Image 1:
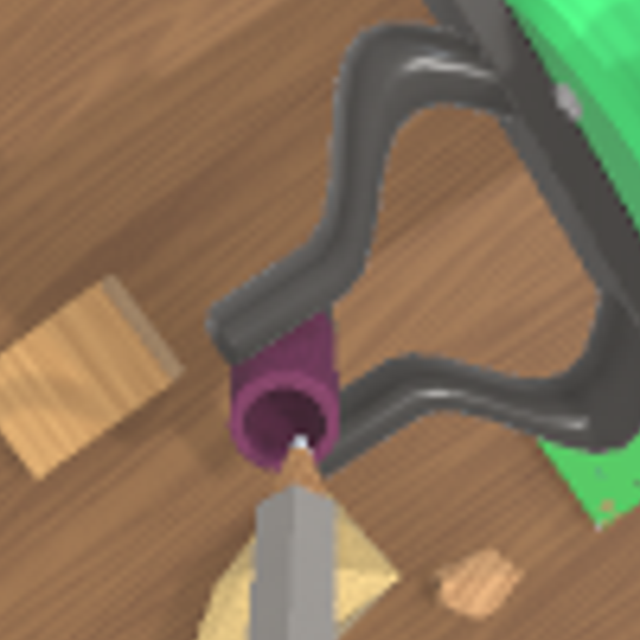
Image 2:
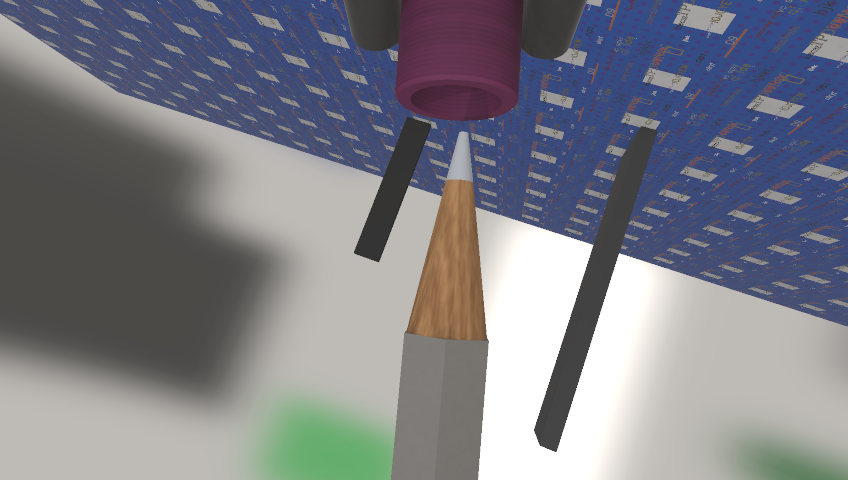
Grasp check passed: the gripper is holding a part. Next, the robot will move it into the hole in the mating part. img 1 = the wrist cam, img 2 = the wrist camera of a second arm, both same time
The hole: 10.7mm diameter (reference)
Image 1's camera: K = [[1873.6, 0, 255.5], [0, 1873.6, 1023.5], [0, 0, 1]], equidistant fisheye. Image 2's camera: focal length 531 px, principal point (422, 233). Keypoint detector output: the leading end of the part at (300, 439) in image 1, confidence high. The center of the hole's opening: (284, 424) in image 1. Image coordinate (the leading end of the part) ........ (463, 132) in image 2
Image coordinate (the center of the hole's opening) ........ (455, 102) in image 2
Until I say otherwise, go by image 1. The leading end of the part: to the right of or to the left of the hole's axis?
right

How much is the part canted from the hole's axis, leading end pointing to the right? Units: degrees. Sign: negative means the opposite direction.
1.4

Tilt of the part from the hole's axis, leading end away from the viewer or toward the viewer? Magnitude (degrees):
away, 0.6°

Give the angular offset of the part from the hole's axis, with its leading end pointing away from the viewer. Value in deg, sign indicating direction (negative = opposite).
0.6
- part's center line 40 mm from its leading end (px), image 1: (294, 596)
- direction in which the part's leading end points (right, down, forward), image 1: [0.04, -0.69, 0.73]
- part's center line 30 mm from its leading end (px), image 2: (440, 401)
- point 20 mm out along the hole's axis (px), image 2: (445, 272)
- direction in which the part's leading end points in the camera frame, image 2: [0.09, -0.99, 0.08]
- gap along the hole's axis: 4.1 mm
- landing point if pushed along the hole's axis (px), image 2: (465, 98)
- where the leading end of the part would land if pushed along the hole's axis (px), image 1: (299, 425)

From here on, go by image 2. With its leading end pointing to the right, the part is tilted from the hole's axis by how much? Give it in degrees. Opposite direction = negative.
1.3
